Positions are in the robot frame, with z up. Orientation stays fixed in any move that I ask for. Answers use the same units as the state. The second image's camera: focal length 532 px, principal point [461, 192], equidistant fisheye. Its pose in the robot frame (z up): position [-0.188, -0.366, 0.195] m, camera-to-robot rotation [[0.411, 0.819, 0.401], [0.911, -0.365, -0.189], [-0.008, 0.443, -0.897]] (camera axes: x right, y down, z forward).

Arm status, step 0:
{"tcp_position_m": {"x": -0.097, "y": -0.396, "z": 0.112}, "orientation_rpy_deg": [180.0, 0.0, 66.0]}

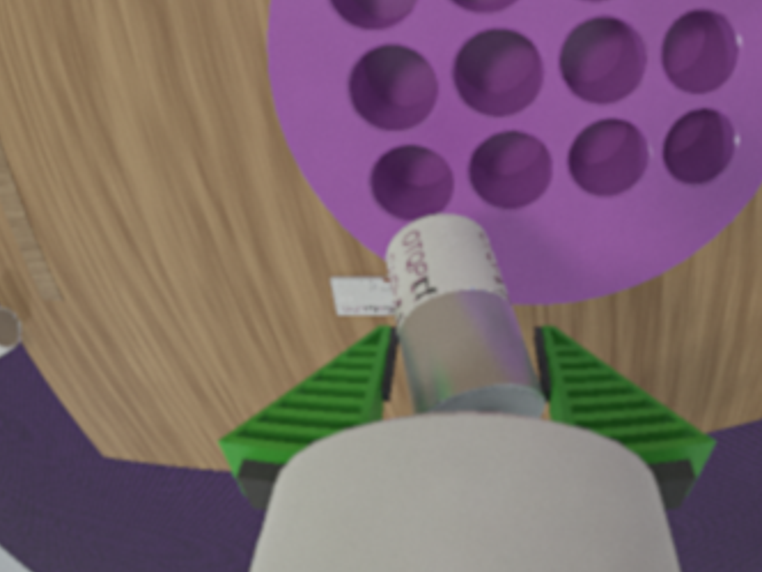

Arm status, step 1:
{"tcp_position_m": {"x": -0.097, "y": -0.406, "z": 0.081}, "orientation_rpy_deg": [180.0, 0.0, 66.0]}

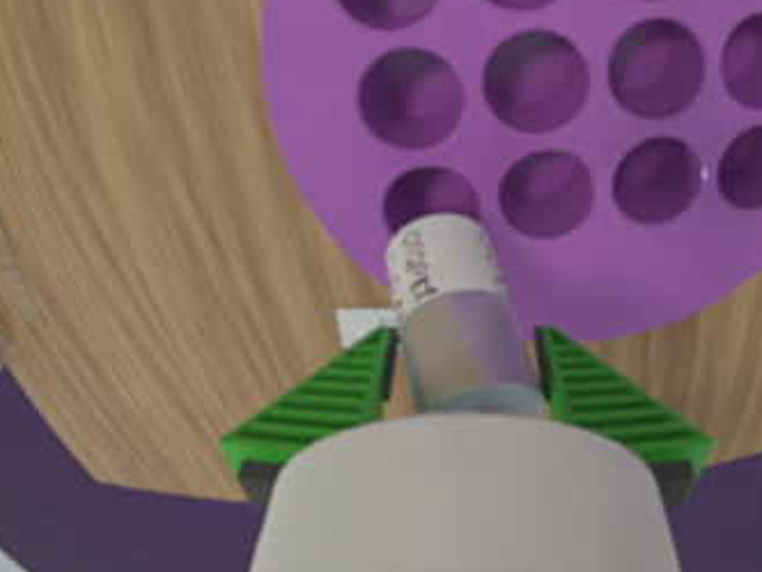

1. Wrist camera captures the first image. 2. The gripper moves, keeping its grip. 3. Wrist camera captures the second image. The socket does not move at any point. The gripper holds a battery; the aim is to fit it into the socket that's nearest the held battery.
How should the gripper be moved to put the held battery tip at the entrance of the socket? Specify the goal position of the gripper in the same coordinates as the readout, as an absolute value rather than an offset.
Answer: {"x": -0.104, "y": -0.406, "z": 0.066}

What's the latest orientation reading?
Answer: [180.0, 0.0, 66.0]
